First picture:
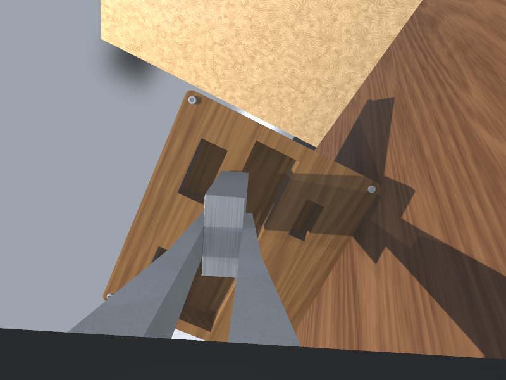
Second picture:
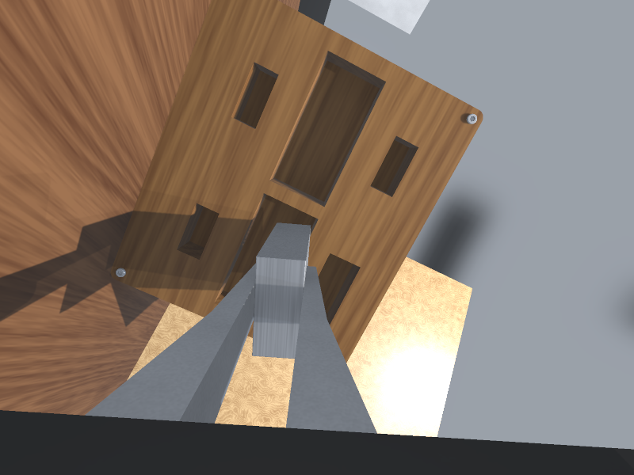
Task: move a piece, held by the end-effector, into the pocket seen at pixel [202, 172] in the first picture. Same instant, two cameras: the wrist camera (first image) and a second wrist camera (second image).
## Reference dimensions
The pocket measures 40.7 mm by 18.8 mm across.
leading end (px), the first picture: (233, 200)
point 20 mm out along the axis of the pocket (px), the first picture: (196, 177)
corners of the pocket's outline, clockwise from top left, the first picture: (201, 138), (227, 150), (203, 204), (177, 192)
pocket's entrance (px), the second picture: (329, 291)
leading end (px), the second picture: (291, 259)
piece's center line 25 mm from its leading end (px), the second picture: (287, 275)
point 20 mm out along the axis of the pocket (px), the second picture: (329, 306)
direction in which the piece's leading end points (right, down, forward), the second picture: [-0.01, -0.23, 0.97]
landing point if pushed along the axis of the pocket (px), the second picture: (292, 258)
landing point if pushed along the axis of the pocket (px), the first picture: (233, 199)
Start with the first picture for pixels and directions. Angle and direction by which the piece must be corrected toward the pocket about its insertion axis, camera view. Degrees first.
21° clockwise
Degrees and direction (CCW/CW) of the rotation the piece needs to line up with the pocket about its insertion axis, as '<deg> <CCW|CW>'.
21 CW
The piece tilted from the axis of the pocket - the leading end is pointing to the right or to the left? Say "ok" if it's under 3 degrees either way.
ok
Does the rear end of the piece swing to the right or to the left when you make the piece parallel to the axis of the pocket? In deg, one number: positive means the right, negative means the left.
0
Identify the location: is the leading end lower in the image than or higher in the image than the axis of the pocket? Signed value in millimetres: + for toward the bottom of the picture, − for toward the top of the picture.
+19.3
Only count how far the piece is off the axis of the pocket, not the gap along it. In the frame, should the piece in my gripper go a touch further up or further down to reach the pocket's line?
up
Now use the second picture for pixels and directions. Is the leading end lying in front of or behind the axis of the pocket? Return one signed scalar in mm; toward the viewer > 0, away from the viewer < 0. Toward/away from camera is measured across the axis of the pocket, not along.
+17.4
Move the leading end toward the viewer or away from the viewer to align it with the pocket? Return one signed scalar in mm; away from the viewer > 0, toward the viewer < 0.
+17.4
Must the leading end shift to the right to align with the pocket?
yes
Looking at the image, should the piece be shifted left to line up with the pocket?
No
